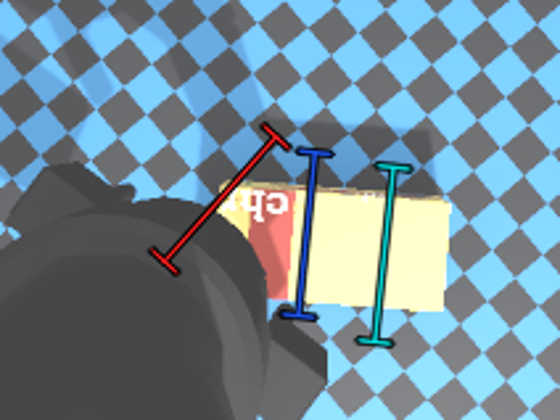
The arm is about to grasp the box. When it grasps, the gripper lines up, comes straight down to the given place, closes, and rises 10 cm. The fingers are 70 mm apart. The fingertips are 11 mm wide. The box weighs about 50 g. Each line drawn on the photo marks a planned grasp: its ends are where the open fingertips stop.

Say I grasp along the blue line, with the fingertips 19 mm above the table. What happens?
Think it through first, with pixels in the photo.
Open fingertips: (298, 315) and (314, 152)
Way in: clear.
The fingers overlap it by 29 mm from their tips.
Width at the pads: 43 mm
Once gripped, the pads press on it head-on.
Weight: about 50 g
Center of mass: (330, 242), 11 mm horizontally from the middle of where it's gripped
The pads can hold that.
Answer: It's held firmly, and lifts cleanly.
